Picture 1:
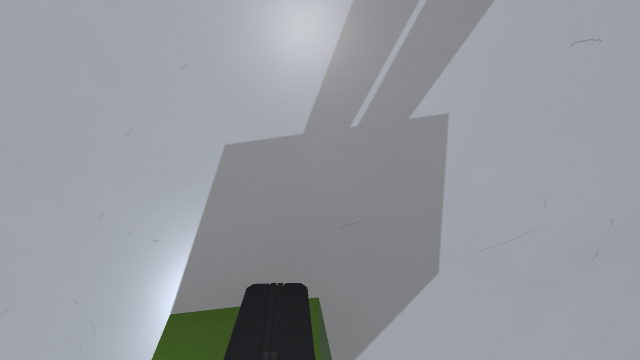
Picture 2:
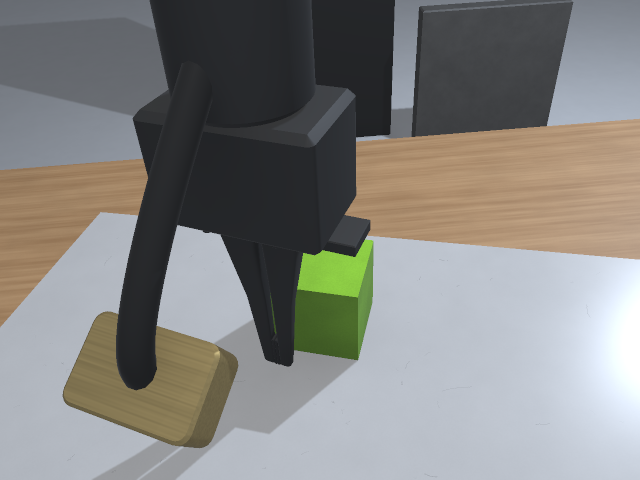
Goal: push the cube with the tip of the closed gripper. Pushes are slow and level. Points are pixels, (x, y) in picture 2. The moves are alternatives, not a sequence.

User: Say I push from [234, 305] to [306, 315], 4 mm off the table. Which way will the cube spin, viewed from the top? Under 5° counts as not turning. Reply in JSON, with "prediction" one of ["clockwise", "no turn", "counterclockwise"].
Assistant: {"prediction": "no turn"}

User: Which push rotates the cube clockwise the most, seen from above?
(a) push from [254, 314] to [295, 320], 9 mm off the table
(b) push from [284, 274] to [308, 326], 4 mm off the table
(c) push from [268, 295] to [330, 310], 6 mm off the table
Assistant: (c)
